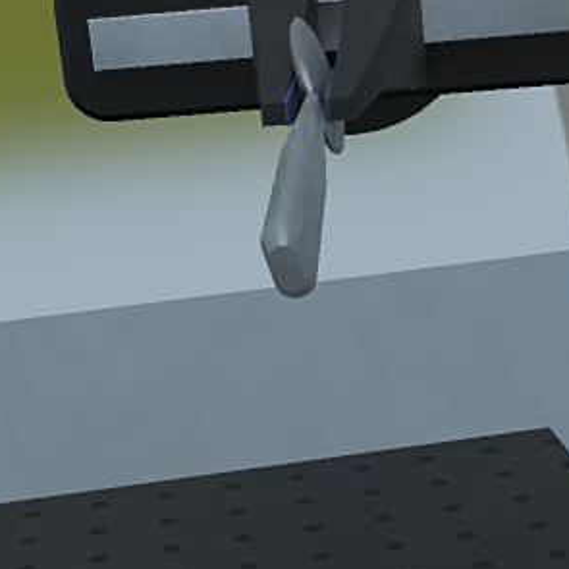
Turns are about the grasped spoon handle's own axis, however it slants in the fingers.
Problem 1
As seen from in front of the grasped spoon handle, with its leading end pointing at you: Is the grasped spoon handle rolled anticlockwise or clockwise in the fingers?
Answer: Anticlockwise
